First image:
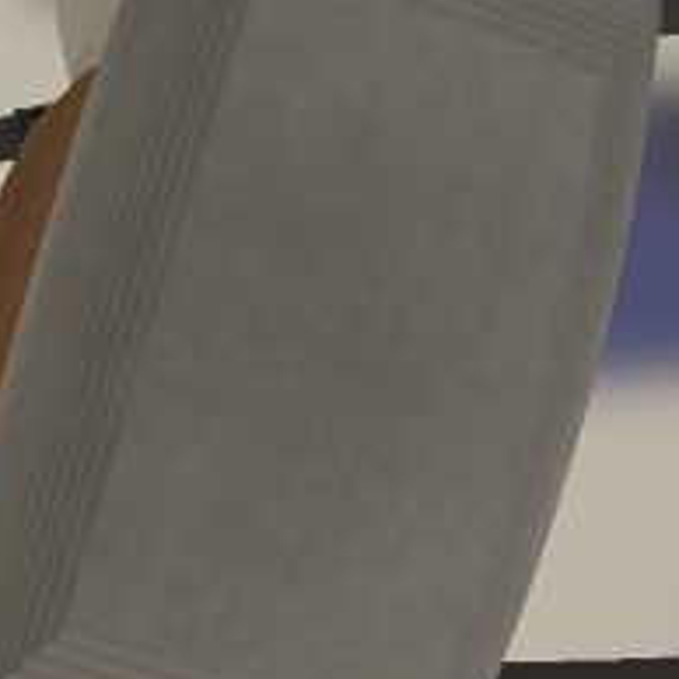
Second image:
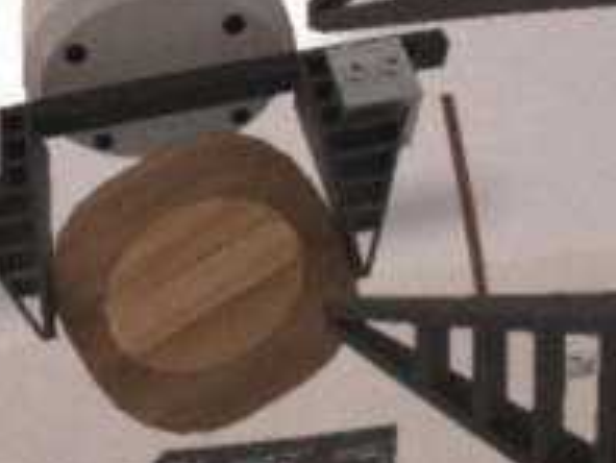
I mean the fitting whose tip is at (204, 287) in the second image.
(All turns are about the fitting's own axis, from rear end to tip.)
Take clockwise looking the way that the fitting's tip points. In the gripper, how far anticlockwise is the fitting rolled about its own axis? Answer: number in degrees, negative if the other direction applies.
-20
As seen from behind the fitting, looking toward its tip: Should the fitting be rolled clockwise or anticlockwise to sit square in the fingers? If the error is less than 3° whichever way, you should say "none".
Anticlockwise
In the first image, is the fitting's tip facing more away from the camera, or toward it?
Away
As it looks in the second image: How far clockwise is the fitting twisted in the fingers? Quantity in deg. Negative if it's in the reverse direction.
-20
